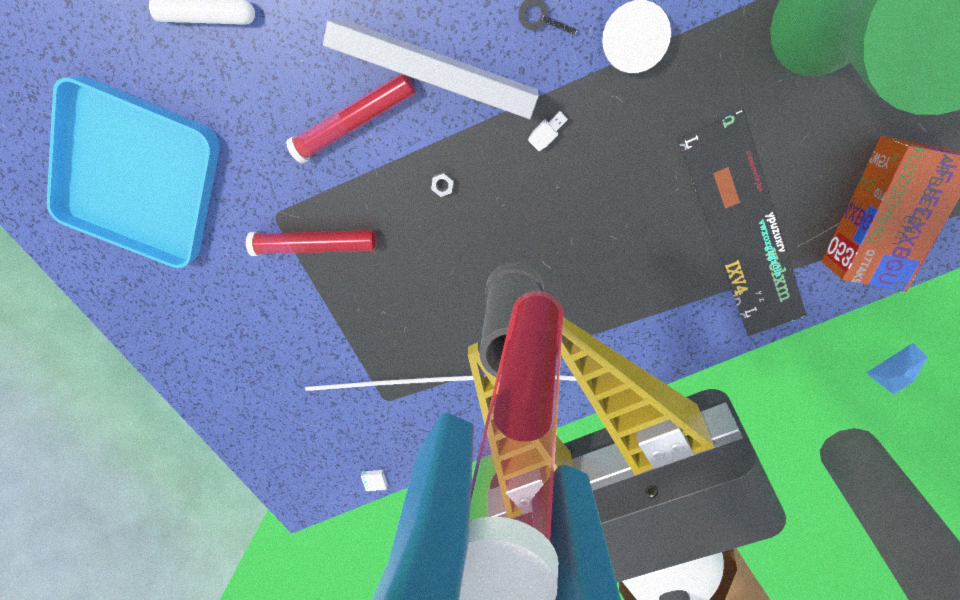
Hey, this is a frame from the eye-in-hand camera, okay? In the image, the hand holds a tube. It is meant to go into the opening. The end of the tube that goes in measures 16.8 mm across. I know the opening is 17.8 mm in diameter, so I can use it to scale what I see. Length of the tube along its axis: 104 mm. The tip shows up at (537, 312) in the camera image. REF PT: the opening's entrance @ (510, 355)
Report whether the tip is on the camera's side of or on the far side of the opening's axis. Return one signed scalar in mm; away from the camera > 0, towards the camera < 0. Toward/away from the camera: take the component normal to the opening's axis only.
-20.2
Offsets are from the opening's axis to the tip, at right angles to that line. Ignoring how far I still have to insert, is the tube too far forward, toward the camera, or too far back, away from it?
It's too far forward.
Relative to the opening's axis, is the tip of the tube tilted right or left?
Right
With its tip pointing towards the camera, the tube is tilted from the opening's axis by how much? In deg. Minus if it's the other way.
-1
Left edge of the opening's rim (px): (486, 354)
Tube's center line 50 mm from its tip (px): (524, 400)
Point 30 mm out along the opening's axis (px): (507, 406)
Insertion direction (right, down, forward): [0.08, -0.45, 0.89]
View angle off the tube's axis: 27°
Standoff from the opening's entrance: 5.2 mm
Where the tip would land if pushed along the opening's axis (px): (537, 305)
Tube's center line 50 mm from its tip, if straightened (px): (539, 404)
